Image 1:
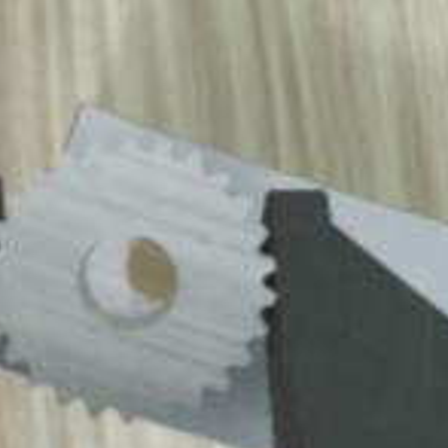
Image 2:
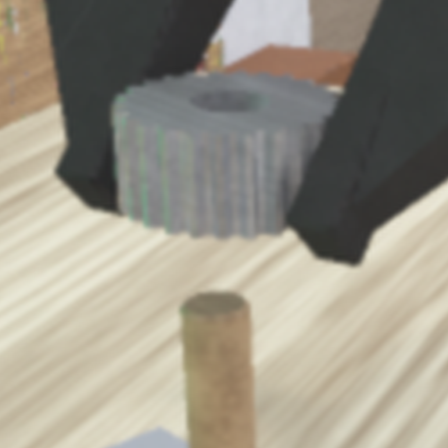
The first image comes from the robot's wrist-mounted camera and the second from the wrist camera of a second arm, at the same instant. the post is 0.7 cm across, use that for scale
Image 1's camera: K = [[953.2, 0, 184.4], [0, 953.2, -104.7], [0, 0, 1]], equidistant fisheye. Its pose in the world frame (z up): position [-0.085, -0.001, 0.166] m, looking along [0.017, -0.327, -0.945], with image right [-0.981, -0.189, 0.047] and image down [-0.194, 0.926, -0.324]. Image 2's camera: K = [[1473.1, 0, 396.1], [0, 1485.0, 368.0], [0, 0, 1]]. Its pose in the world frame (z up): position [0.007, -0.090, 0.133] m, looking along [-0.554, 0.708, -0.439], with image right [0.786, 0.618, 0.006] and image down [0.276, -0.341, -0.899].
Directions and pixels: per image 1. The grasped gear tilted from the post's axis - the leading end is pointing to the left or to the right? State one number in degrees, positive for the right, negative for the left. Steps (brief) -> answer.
Leading end at [130, 273]
10 mm back along its center line: [128, 282]
If it were straight, that would be at [129, 282]
The difference has a component of 1.5 px to the left
At about 14.13 px/mm, that's 1.5 / 14.13 = 0.1 mm
Its back end leans asin(0.1 / 10) = 1° that way, so its leading end points to the right
=> +1
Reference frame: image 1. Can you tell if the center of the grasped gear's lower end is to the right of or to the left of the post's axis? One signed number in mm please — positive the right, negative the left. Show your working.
Leading end at [130, 273], post at [161, 267]
Gap along the axis ≈ 11.1 mm
Pushed straight on, it lands at [131, 265]
Its miss has a component of 30.1 px to the left
Scale that way ≈ 10.81 px/mm
Offset = 30.1 / 10.81 = 2.8 mm
=> -2.8
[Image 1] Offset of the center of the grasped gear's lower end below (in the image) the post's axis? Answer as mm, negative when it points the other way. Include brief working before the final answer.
Leading end at [130, 273], post at [161, 267]
Gap along the axis ≈ 11.1 mm
Pushed straight on, it lands at [131, 265]
Its miss has a component of 1.8 px toward the top of the picture
Scale that way ≈ 10.53 px/mm
Offset = 1.8 / 10.53 = 0.2 mm
=> -0.2
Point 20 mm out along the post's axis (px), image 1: [168, 283]
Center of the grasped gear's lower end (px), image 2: [233, 199]
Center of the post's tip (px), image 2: [215, 302]
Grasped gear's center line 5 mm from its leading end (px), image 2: [231, 148]
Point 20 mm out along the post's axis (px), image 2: [204, 102]
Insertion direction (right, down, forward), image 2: [-0.01, 0.90, 0.44]
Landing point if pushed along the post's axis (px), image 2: [238, 308]
